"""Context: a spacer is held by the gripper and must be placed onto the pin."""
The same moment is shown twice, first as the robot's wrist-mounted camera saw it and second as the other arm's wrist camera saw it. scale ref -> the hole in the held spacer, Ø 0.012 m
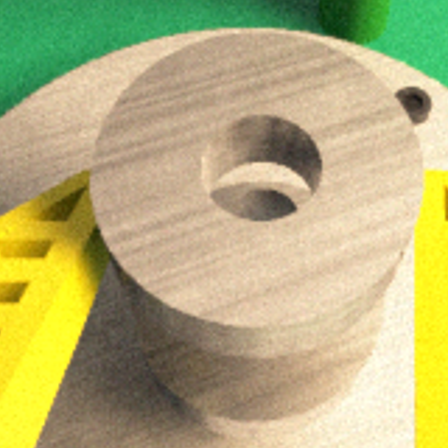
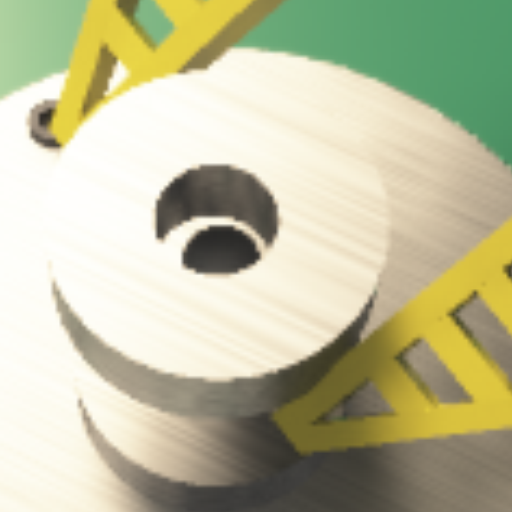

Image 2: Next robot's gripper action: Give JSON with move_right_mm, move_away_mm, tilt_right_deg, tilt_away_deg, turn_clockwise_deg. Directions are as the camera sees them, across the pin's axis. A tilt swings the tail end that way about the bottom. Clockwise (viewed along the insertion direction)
{"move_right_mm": 0.7, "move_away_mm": 1.1, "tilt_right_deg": 0, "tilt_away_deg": 0, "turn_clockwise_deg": 0}
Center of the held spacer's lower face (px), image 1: (261, 210)
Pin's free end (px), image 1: (263, 221)
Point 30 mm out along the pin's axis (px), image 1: (267, 73)
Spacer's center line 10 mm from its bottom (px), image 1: (262, 169)
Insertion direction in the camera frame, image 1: [-0.15, 0.50, 0.86]
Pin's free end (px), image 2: (221, 260)
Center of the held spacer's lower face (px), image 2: (213, 268)
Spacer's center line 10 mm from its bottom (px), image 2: (216, 222)
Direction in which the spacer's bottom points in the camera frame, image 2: [-0.01, 0.36, 0.93]
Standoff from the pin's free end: 0.2 mm
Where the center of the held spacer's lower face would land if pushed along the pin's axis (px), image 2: (213, 269)
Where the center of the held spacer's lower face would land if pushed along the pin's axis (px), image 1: (261, 211)
